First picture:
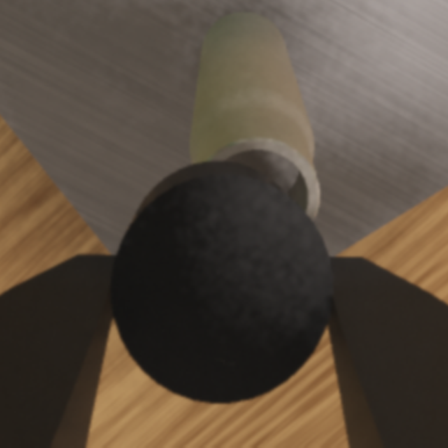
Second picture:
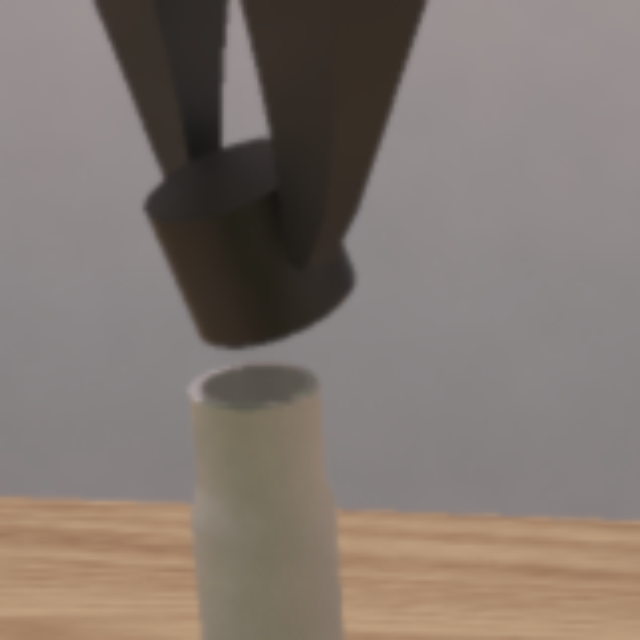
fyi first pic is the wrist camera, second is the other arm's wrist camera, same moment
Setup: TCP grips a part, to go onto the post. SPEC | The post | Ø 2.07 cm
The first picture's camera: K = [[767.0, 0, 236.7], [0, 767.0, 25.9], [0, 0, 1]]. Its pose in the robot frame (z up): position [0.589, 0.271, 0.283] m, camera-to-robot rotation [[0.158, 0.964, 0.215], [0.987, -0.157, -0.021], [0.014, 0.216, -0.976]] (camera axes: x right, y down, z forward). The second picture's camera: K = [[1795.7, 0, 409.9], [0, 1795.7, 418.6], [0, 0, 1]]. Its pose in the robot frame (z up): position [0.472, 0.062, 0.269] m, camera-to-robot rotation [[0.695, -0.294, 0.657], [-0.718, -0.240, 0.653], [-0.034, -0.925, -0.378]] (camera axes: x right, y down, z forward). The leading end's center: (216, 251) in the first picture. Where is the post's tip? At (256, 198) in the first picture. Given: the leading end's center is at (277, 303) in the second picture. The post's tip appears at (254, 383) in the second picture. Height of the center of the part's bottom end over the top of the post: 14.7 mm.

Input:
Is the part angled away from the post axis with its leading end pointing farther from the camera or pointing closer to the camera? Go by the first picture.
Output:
Farther

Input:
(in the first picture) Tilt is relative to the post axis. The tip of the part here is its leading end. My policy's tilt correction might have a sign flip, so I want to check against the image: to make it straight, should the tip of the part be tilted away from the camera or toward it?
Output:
The tip should be tilted toward the camera.

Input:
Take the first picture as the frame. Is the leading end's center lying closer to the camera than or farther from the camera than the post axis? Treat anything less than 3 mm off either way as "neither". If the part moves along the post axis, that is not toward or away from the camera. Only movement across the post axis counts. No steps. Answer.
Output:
neither

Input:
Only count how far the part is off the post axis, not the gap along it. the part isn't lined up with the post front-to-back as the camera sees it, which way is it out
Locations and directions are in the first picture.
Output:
back, away from the camera

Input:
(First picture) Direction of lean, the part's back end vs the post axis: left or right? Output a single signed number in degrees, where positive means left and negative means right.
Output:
-3

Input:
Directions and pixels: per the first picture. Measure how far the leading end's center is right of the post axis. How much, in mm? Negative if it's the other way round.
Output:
-6.4

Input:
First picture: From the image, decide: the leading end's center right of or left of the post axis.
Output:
Left
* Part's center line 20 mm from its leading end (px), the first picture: (222, 283)
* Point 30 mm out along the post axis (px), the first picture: (265, 303)
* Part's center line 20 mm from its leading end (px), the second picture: (230, 189)
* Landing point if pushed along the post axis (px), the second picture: (282, 392)
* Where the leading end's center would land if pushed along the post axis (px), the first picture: (217, 205)

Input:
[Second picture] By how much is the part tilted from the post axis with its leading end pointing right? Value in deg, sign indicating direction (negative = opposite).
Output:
+17
